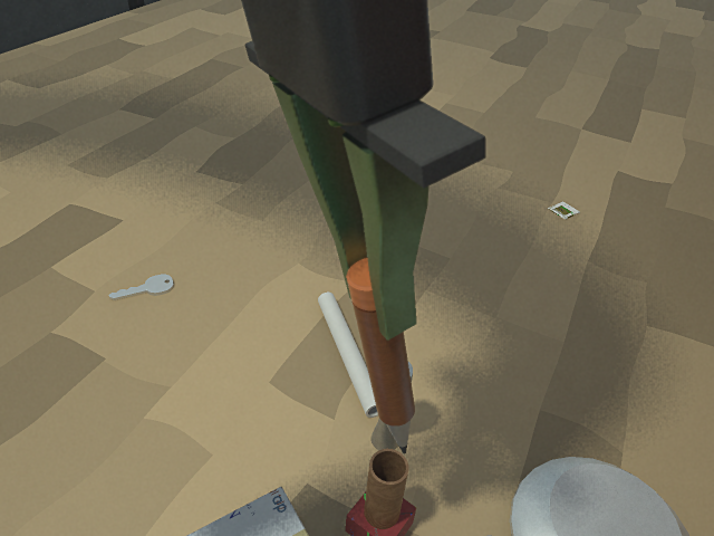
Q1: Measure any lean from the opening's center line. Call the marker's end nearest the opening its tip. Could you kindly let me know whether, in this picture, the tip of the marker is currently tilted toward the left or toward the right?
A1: The tip is tilted toward the right.
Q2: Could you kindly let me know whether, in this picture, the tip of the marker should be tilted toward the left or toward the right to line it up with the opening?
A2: The tip should be tilted toward the left.
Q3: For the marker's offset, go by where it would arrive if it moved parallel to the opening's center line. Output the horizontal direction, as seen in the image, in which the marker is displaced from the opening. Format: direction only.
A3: right
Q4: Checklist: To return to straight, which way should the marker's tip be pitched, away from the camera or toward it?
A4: The tip should be pitched 4.2° toward the camera.
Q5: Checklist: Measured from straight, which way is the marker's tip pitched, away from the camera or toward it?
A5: The tip is pitched 4.2° away from the camera.
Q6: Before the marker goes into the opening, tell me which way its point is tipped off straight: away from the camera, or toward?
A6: Away
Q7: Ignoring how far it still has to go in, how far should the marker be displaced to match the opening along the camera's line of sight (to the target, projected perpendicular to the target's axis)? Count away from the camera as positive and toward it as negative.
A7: +3 mm
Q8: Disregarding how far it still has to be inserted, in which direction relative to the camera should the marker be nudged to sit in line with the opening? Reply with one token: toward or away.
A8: away
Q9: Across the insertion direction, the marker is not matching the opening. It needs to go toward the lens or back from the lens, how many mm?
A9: Back from the lens, 3 mm.
